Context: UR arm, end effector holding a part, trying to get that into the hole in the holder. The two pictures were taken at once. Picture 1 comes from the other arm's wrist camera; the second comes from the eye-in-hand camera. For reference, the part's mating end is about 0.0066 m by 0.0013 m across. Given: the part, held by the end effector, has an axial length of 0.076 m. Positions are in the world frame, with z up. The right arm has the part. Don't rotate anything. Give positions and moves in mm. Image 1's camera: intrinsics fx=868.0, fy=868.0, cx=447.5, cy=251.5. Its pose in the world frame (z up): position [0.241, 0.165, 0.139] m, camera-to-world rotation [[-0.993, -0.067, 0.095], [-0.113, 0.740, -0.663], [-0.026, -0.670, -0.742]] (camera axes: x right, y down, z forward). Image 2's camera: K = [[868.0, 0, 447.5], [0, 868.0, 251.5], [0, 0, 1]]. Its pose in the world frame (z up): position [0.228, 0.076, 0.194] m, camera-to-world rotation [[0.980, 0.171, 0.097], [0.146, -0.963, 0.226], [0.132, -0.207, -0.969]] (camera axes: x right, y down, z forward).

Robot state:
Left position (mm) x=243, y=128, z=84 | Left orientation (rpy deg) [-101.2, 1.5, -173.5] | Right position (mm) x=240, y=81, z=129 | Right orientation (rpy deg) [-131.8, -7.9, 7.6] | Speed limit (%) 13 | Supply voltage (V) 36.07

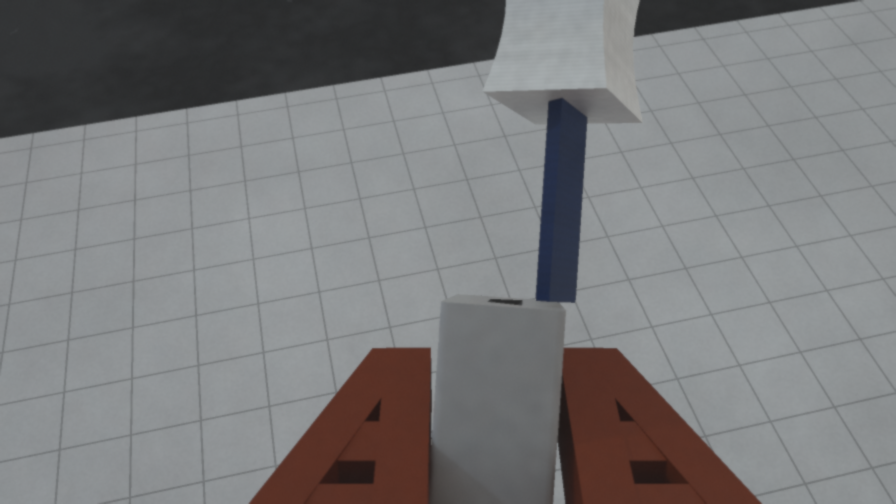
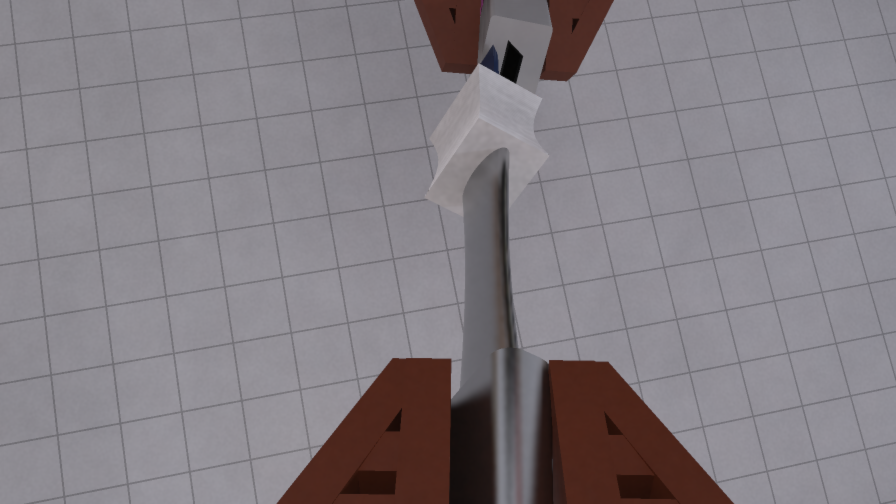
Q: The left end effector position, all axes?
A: x=243, y=128, z=84
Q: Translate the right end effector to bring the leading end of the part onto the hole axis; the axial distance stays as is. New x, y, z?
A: x=243, y=81, z=129
